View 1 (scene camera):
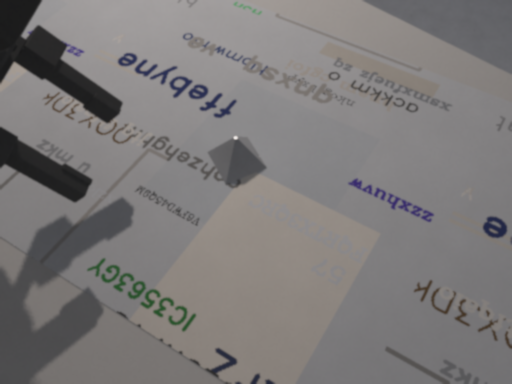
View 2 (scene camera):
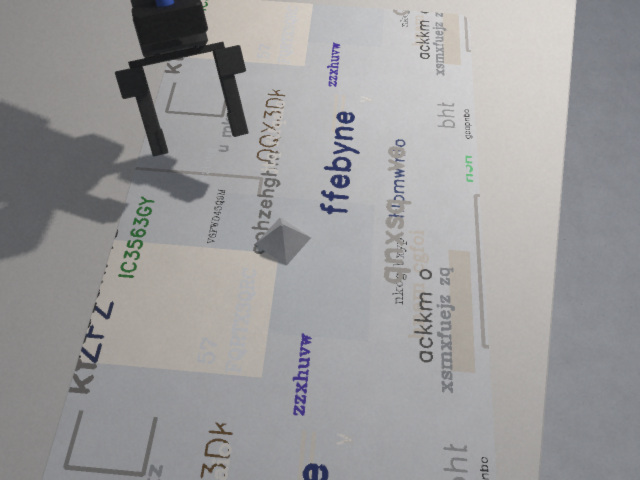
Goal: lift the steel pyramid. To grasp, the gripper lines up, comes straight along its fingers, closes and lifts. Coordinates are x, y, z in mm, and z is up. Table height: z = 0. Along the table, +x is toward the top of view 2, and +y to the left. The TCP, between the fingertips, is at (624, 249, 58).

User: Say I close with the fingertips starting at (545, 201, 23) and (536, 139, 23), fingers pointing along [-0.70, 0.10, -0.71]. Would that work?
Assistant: No
